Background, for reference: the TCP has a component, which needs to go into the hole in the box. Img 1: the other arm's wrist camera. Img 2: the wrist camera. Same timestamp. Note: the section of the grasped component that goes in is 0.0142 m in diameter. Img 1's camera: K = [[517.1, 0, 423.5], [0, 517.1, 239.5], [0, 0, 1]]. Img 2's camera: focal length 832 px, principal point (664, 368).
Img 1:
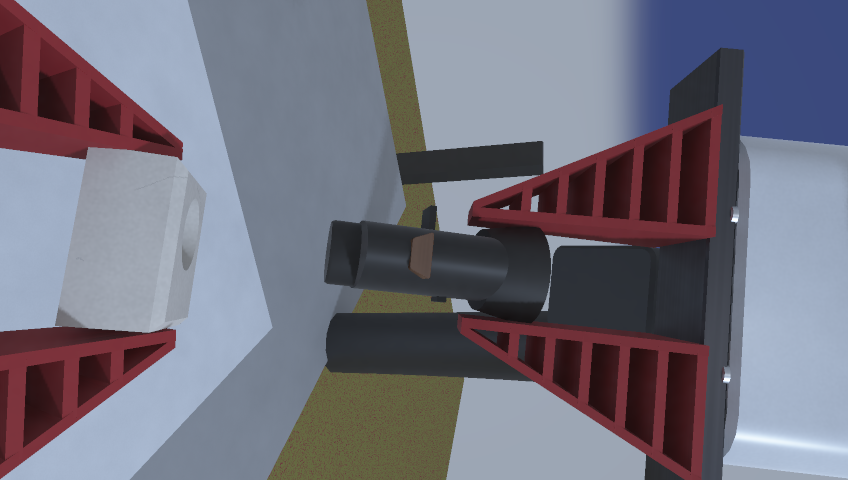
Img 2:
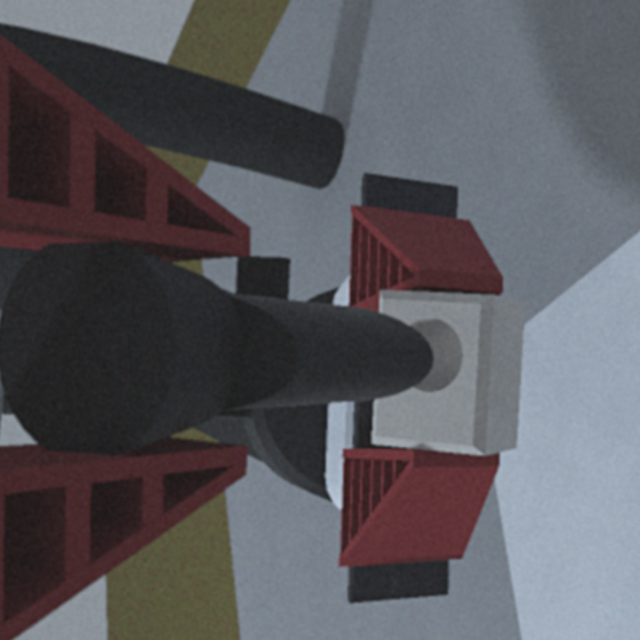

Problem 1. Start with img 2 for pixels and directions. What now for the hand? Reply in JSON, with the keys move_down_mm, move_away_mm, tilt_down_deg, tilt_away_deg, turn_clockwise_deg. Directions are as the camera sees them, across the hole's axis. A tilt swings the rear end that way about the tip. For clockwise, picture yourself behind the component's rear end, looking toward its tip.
{"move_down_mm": 0.0, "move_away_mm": 3.8, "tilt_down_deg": 0, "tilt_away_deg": 0, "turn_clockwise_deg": 0}
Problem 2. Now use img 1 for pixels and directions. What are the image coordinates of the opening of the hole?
(191, 234)
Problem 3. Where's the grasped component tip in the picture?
(327, 251)
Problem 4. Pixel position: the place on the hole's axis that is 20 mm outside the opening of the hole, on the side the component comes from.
(293, 246)
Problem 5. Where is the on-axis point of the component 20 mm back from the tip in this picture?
(415, 261)
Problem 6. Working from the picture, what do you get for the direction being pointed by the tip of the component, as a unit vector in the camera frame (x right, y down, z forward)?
[-0.96, -0.12, -0.24]
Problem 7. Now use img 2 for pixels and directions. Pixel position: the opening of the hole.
(429, 354)
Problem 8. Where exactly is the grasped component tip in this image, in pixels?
(359, 353)
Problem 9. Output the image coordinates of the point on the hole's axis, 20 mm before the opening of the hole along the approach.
(366, 353)
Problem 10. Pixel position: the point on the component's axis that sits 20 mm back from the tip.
(270, 351)
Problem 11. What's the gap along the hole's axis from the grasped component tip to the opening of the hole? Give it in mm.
27.5 mm
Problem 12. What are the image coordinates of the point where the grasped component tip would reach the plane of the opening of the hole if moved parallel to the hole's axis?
(446, 355)
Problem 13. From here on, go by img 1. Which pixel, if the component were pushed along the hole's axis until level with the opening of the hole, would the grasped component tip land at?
(194, 235)
